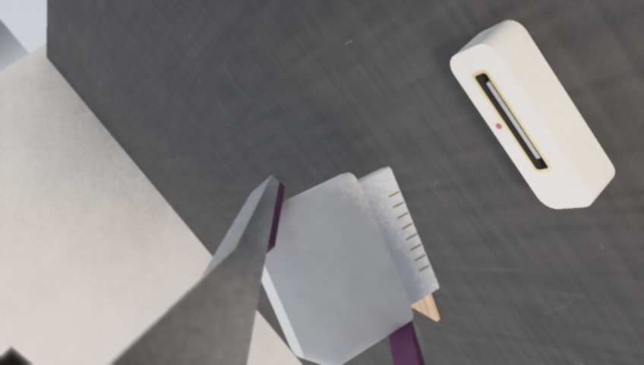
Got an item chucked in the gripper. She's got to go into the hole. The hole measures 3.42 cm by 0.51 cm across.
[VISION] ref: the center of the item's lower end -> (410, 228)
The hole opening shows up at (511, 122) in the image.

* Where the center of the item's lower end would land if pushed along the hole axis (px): (514, 121)
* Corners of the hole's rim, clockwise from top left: (473, 76), (485, 71), (549, 168), (536, 170)
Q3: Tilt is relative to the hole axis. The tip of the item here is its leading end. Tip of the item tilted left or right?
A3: Right
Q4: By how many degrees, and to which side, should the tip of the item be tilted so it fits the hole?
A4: 14° to the left
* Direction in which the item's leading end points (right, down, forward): [0.82, -0.38, 0.43]
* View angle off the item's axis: 59°
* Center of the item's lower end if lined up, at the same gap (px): (408, 228)
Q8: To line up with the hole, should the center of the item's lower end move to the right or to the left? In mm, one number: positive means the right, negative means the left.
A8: 0
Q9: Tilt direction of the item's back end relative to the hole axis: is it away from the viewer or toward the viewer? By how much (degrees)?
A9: 7° toward
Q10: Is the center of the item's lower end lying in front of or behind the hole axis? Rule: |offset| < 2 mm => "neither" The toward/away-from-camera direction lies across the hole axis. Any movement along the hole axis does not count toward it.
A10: neither
